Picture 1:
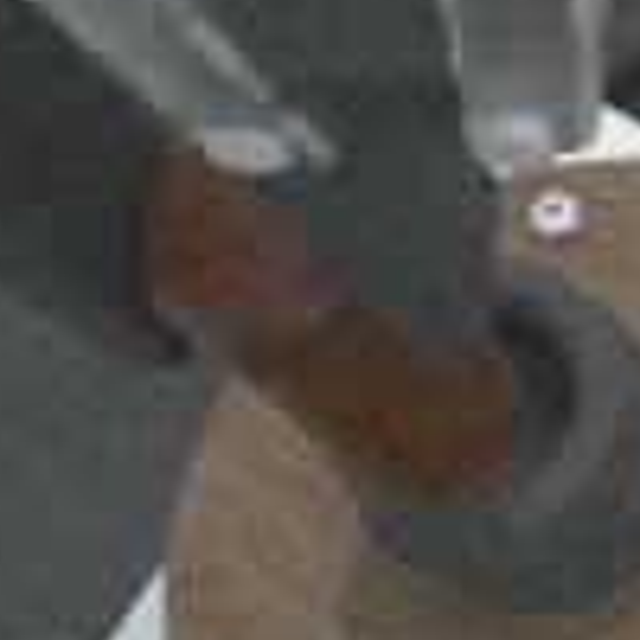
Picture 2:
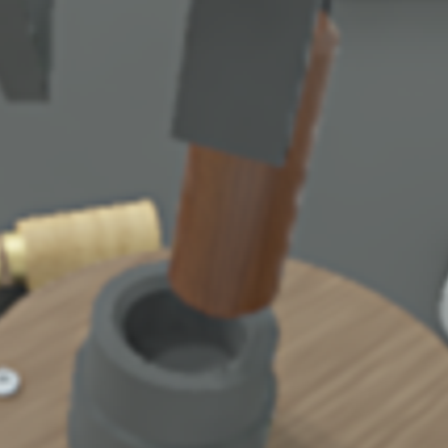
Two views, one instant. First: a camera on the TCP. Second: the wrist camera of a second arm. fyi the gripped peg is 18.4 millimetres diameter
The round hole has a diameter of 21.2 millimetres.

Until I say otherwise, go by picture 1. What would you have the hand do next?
Tilt the gripped peg's rear end 2 degrees left, pivoting on its tip. Shift the gripped peg 4.9 mm up in the image. Then guide it straight in.
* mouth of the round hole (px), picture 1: (468, 395)
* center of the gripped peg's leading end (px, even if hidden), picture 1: (437, 416)
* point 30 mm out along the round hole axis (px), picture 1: (363, 294)
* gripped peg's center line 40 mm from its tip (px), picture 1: (289, 268)
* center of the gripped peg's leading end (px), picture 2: (222, 288)
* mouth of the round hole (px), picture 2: (186, 321)
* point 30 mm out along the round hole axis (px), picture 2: (211, 176)
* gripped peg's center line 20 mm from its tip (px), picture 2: (242, 187)
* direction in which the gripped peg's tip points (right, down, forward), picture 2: [-0.15, 0.81, 0.56]
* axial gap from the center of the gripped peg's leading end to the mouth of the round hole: 8.9 mm
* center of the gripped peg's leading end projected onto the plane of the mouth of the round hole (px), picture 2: (214, 328)
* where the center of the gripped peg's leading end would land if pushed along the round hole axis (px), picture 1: (465, 441)
